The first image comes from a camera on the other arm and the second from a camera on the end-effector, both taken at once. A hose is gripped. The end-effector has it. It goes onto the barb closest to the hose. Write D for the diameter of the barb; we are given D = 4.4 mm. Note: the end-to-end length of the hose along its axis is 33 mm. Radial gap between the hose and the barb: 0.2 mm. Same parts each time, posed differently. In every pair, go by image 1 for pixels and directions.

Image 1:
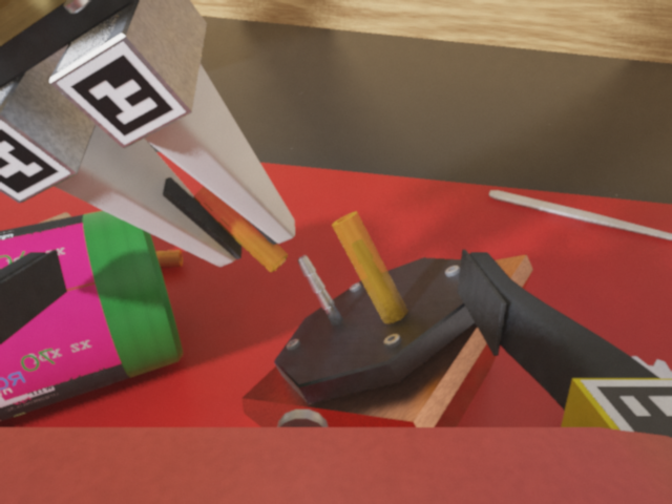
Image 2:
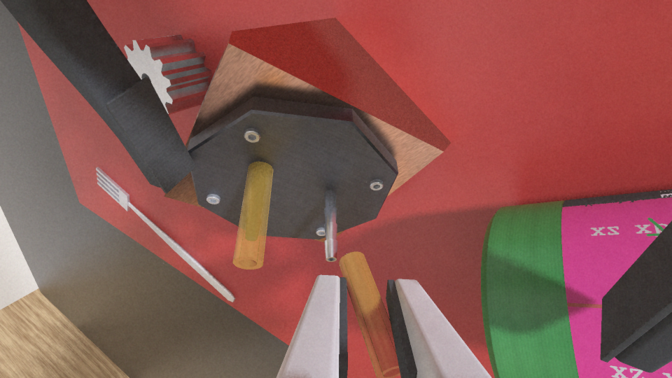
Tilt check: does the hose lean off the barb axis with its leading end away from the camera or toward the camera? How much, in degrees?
away, 3°

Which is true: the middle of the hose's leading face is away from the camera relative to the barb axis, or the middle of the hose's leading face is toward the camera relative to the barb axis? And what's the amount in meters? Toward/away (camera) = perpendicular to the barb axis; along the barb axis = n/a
toward, 0.002 m
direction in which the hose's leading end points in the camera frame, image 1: [0.68, 0.68, 0.27]

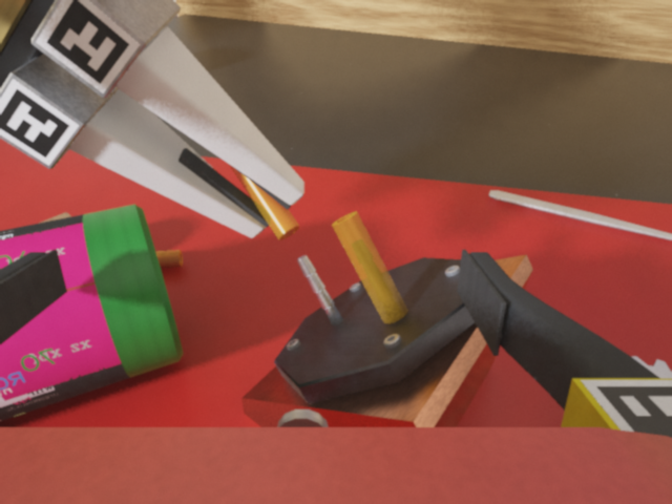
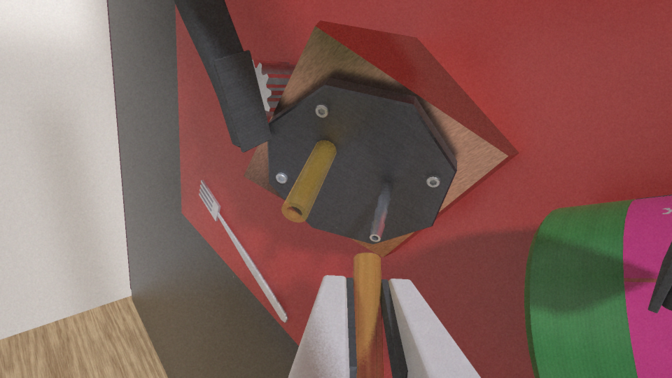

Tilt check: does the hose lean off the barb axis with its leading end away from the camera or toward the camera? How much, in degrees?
toward, 18°

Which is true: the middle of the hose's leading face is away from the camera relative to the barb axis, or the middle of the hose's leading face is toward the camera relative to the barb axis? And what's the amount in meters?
toward, 0.001 m
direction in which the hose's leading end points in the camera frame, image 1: [0.56, 0.82, -0.11]

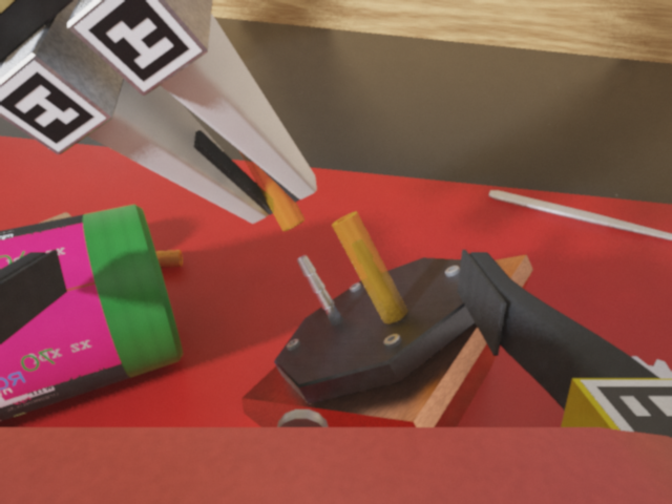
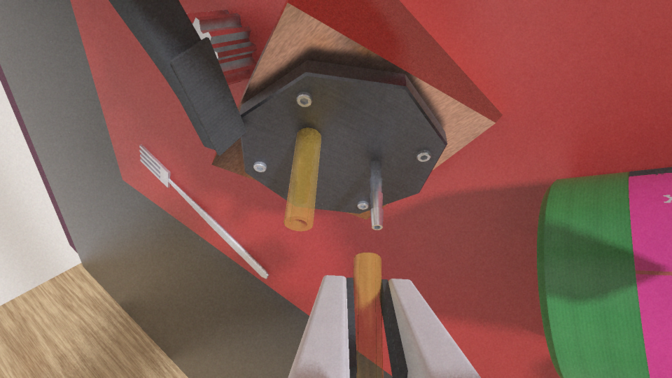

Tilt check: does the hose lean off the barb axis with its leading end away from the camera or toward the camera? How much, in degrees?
0°

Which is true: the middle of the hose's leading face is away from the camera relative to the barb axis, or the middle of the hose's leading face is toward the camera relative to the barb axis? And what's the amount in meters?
toward, 0.001 m
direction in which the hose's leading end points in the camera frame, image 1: [0.45, 0.87, 0.21]

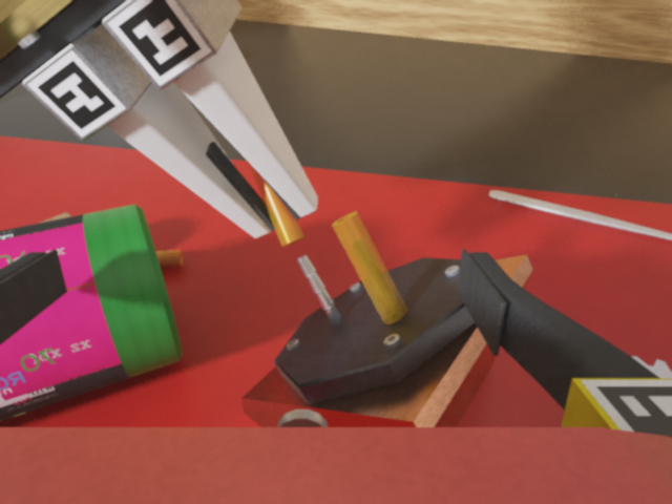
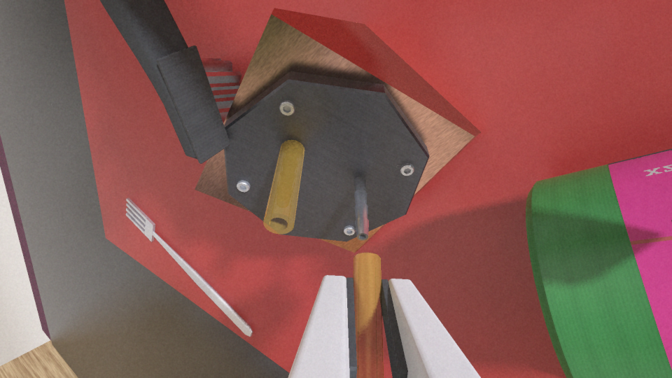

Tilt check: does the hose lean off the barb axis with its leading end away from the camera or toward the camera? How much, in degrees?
toward, 12°

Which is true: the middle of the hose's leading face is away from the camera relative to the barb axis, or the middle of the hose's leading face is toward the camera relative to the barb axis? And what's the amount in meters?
away, 0.004 m
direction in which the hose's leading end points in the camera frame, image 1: [0.38, 0.92, -0.02]

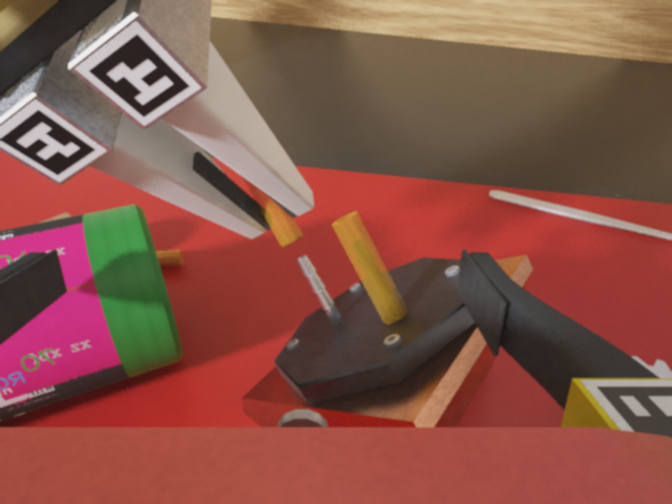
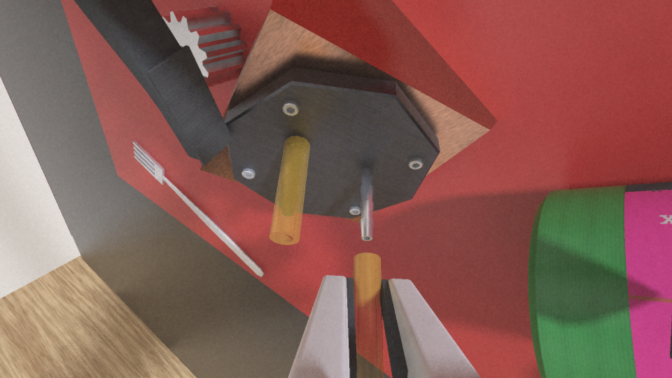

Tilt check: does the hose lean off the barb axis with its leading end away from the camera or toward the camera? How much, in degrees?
0°

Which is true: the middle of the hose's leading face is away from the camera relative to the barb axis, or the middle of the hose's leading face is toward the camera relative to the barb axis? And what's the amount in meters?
0.000 m
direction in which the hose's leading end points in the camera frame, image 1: [0.46, 0.86, 0.21]

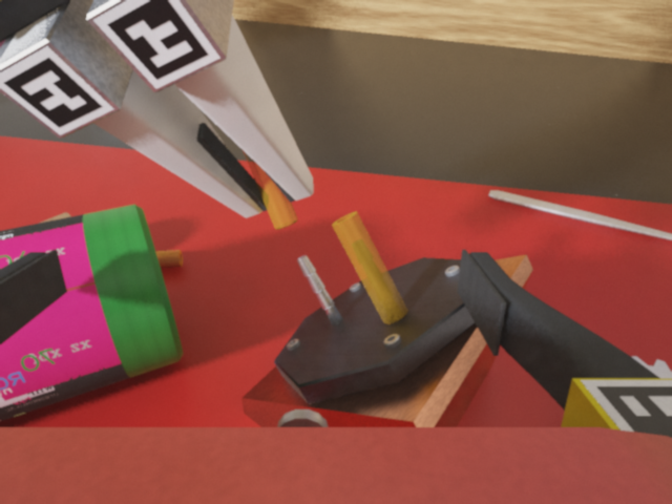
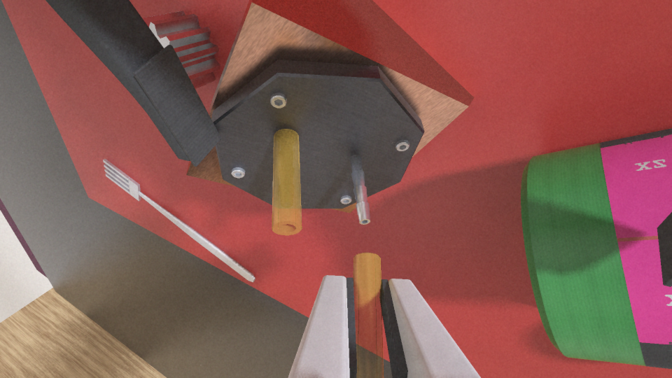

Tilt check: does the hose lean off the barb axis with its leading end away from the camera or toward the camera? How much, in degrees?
away, 3°

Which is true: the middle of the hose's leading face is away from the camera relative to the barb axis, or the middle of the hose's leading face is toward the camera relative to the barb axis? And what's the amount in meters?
0.000 m
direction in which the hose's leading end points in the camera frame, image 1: [0.35, 0.91, 0.24]
